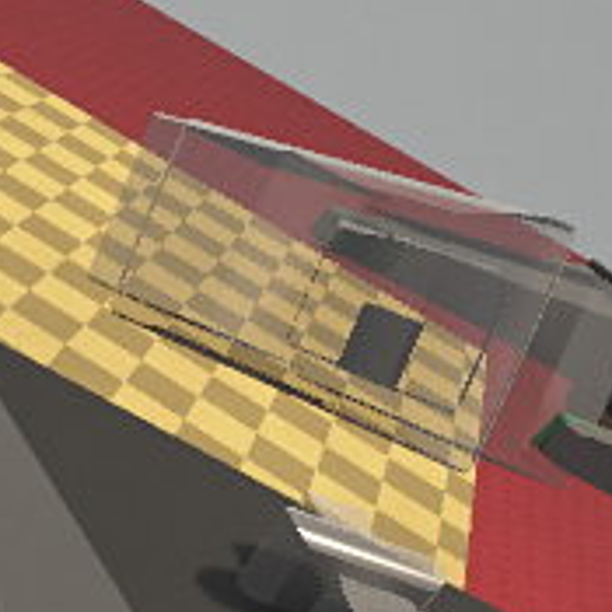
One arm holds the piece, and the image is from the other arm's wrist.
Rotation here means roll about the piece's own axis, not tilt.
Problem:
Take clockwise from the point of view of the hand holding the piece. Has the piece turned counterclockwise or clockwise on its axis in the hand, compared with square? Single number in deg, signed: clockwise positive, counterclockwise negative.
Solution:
+20
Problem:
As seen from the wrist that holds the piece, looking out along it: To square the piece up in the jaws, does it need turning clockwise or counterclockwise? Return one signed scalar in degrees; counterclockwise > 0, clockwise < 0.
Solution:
+20
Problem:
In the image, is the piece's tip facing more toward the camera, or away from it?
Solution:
Toward
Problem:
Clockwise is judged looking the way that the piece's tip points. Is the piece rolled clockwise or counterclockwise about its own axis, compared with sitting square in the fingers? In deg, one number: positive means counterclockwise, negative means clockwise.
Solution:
-20
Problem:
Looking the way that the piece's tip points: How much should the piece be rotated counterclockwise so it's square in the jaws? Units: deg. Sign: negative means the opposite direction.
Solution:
+20
